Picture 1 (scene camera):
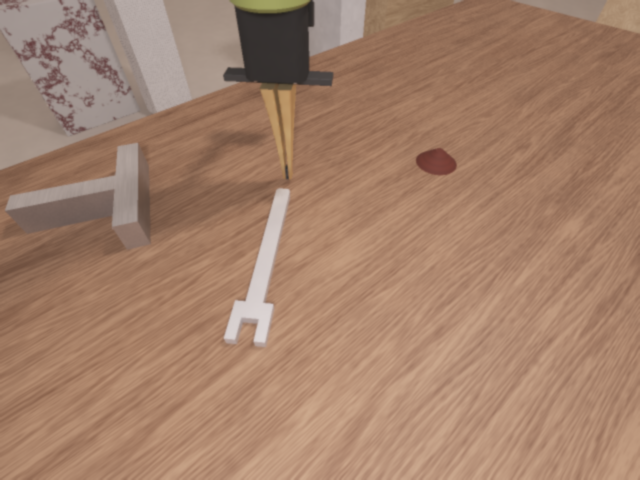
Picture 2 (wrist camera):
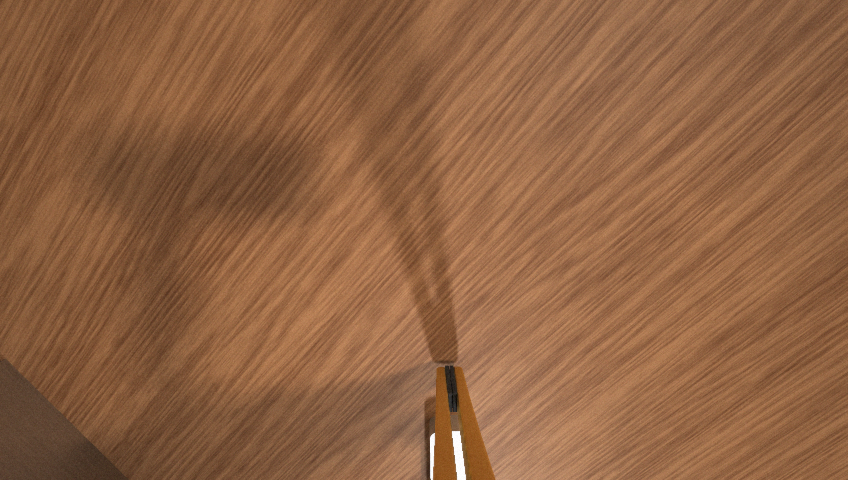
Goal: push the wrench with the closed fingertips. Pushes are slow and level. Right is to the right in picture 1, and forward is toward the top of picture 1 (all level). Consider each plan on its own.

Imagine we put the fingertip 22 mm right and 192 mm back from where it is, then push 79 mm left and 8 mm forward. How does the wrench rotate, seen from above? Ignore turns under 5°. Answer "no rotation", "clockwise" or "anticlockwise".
clockwise

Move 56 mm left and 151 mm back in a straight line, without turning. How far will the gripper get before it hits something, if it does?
About 21 mm

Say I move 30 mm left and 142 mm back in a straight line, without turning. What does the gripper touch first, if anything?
The wrench

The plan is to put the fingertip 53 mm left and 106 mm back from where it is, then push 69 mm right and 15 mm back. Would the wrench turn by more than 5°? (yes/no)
yes

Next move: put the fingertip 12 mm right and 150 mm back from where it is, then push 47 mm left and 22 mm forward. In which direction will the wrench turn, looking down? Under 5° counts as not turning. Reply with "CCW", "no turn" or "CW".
CW

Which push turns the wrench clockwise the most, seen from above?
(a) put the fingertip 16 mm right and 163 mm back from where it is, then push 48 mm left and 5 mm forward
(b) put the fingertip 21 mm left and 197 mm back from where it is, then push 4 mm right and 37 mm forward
(a)

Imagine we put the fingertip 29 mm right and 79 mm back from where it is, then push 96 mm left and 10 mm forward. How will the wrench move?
It slides, and turns counterclockwise by about 40° (seen from above).

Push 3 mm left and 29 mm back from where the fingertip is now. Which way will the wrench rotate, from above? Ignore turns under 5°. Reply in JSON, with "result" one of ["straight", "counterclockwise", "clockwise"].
{"result": "straight"}

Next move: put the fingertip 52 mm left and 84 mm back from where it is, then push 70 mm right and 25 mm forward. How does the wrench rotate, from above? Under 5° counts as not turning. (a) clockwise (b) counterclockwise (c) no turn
a

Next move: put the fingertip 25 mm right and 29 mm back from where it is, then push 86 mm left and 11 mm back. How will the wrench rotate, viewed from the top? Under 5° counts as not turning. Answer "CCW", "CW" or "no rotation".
CCW

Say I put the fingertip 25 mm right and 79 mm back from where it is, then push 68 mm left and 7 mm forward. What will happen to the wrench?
It slides, and turns counterclockwise by about 30° (seen from above).

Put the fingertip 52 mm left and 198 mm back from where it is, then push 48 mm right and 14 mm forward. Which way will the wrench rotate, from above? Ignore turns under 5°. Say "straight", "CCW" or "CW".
CCW

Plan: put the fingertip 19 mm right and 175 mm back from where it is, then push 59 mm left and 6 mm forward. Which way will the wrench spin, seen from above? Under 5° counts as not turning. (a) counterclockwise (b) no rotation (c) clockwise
c
